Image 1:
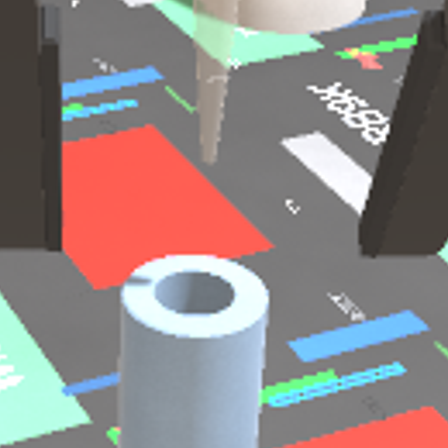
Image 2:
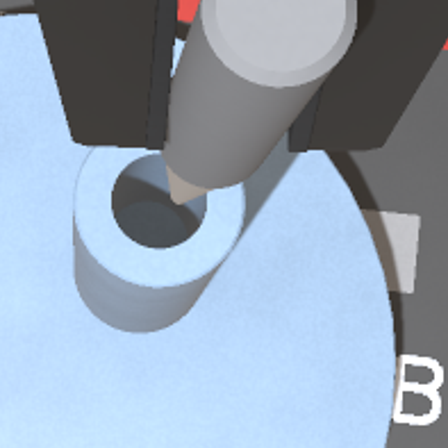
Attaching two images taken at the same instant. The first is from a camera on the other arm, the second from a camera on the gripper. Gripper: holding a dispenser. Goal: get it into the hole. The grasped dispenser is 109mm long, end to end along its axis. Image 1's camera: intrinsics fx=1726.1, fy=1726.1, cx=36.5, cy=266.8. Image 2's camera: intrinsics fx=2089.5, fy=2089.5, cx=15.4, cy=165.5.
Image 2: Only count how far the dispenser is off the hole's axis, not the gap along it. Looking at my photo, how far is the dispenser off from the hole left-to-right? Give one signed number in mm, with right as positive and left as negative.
+1.6 mm
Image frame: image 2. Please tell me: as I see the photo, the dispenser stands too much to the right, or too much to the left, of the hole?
Too much to the right
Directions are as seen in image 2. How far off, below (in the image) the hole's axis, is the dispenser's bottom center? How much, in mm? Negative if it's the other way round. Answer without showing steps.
2.5
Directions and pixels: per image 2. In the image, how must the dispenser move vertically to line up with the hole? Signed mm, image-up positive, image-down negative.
+2.5 mm
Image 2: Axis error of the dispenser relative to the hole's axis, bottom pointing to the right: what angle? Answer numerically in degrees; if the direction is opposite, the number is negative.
-1
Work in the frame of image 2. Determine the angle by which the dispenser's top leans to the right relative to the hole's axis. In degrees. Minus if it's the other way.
1
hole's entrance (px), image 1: (194, 292)
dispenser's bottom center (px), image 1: (208, 159)
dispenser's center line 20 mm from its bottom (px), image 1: (213, 42)
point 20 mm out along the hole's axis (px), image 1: (199, 186)
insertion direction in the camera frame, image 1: [0.01, 0.84, 0.54]
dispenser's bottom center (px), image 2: (179, 195)
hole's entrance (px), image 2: (159, 201)
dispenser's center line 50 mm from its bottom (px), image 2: (213, 133)
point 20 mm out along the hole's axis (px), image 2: (165, 180)
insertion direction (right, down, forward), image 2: [0.03, 0.15, 0.99]
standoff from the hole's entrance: 23.2 mm
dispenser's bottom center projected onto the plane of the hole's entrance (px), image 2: (171, 218)
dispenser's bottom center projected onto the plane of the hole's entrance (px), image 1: (201, 284)
